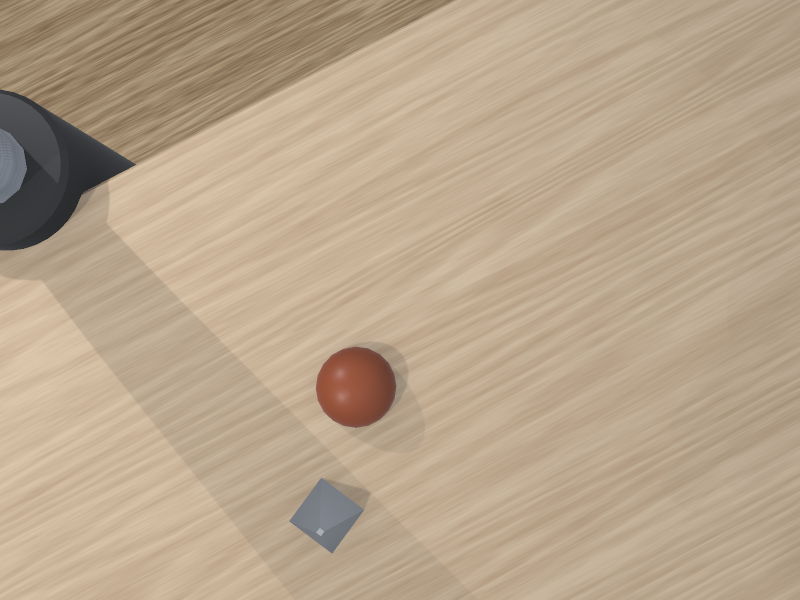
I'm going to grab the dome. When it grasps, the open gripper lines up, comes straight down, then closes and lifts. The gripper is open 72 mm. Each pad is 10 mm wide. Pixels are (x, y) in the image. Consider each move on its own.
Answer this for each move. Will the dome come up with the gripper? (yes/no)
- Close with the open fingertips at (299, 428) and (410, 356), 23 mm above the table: no
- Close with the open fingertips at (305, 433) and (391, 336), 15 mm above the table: no
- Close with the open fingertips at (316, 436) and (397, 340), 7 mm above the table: yes
